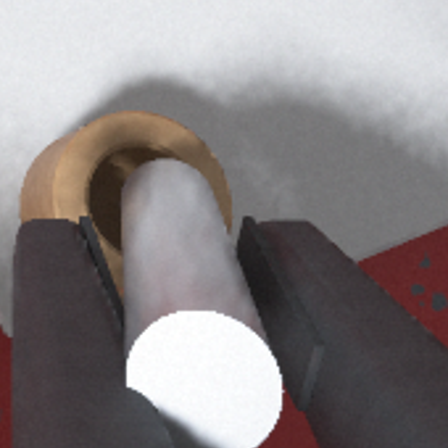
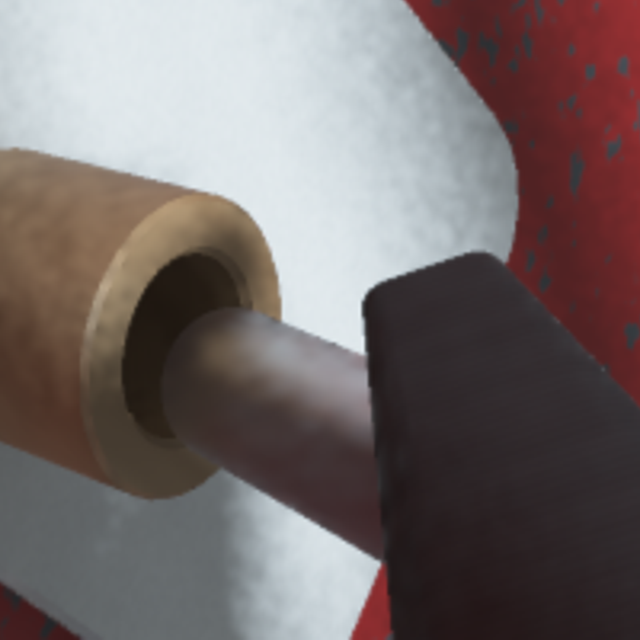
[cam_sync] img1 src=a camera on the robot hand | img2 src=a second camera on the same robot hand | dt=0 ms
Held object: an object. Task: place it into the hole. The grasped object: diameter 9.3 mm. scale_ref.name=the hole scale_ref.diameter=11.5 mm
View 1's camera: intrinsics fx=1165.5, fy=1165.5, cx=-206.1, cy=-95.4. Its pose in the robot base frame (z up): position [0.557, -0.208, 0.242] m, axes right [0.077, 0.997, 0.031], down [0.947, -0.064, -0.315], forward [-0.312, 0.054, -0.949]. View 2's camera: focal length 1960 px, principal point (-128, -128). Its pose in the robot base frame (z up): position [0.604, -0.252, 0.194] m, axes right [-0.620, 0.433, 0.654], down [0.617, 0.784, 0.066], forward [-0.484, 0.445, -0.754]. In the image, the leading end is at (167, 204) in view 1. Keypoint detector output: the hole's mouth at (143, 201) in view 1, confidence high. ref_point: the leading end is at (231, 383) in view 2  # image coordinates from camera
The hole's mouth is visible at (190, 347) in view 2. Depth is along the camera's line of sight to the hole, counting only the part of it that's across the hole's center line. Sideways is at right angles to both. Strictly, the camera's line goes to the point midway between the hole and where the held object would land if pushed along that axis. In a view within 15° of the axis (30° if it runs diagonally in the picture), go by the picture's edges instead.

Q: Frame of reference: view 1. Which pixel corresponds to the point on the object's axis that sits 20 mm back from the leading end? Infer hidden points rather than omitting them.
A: (178, 260)
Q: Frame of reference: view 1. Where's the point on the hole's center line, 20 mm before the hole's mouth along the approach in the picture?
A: (215, 184)
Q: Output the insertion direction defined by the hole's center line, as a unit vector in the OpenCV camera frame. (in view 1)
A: [-0.03, 0.31, 0.95]
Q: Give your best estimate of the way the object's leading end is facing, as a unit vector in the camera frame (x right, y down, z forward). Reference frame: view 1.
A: [0.26, 0.01, 0.96]
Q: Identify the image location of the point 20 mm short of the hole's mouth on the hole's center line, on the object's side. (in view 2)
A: (477, 439)
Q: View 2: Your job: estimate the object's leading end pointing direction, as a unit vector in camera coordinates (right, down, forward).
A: [-0.29, 0.02, 0.96]
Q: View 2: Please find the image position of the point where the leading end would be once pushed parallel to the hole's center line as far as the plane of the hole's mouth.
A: (192, 371)
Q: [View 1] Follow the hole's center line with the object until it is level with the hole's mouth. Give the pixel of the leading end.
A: (157, 206)
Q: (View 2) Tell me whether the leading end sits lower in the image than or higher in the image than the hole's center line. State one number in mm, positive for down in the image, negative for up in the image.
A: 1
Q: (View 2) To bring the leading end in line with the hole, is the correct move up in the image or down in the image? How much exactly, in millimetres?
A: 1 mm up
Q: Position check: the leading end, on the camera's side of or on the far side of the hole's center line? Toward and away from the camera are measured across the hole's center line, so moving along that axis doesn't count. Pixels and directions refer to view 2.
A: far side
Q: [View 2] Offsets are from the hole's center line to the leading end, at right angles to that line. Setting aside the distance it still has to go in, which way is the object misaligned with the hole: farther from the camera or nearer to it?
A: Farther
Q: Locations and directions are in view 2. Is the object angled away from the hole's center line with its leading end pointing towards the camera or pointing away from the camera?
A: away
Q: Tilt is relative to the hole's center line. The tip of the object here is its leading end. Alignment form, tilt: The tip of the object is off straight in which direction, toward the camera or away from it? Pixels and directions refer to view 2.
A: The tip is off straight by 24° away from the camera.
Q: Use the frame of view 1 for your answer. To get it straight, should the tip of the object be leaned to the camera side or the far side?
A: Lean it 21° to the camera side.
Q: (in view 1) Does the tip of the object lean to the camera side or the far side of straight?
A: It leans to the far side, by 21°.
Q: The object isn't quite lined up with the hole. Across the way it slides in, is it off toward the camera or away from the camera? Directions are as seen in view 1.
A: away
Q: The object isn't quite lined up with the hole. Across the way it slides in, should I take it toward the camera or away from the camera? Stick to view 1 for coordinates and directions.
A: toward
